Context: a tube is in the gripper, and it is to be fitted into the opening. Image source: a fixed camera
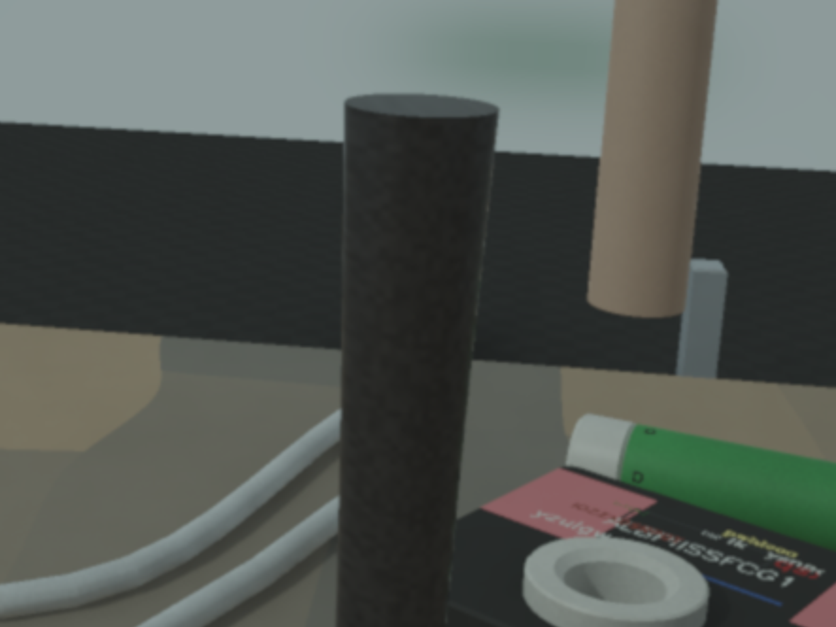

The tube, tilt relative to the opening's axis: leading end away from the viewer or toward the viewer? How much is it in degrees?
0 degrees

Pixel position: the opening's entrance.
[616, 574]

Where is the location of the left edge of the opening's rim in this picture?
[564, 567]

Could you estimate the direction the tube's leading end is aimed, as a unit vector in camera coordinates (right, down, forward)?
[-0.04, 0.97, 0.24]

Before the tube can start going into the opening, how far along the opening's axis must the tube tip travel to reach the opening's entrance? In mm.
40.9 mm

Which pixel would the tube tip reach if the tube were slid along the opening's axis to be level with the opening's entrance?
[610, 561]

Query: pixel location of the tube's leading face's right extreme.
[685, 308]

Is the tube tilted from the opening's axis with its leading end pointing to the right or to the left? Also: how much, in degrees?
0 degrees

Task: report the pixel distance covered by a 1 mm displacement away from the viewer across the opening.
2.9

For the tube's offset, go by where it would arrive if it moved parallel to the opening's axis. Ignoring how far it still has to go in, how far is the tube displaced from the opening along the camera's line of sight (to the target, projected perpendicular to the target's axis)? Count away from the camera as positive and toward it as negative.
+4.5 mm

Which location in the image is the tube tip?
[636, 303]
